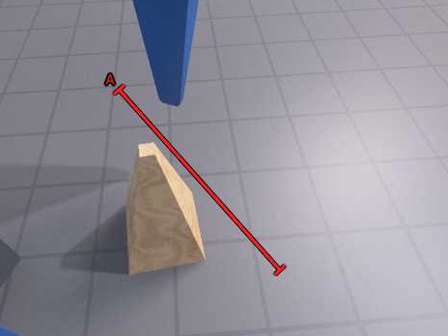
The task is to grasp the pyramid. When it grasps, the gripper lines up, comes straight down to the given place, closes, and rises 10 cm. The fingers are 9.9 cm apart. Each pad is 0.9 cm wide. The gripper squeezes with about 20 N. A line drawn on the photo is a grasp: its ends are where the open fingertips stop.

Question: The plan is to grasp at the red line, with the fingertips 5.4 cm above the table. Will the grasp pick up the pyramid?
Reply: No.
